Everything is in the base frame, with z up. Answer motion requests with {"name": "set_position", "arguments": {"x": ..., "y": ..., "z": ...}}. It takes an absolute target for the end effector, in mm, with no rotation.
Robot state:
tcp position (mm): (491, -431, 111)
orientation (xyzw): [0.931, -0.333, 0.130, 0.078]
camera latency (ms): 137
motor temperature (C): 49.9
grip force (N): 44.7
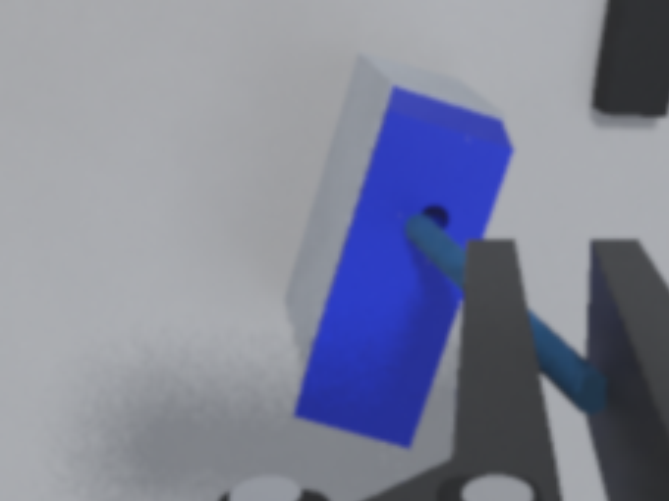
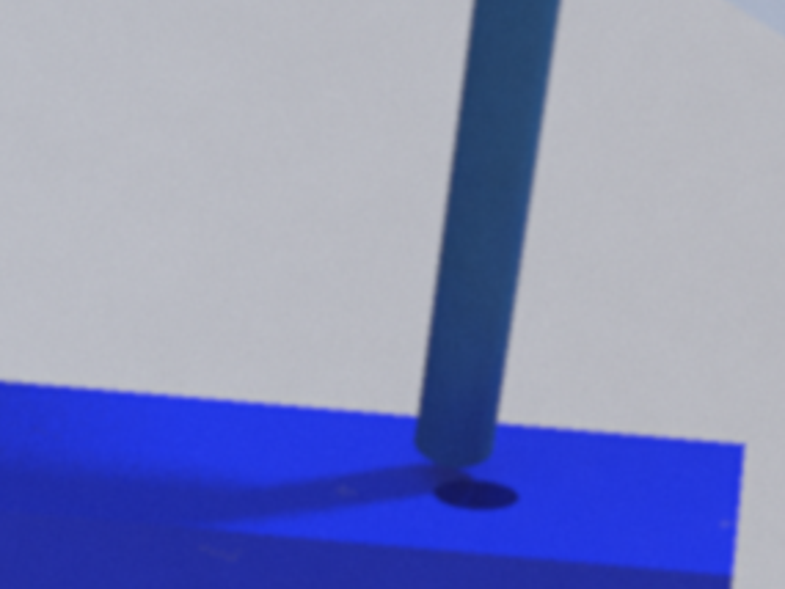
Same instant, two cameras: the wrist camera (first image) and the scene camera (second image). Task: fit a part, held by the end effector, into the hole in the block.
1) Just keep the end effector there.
{"name": "set_position", "arguments": {"x": 491, "y": -431, "z": 111}}
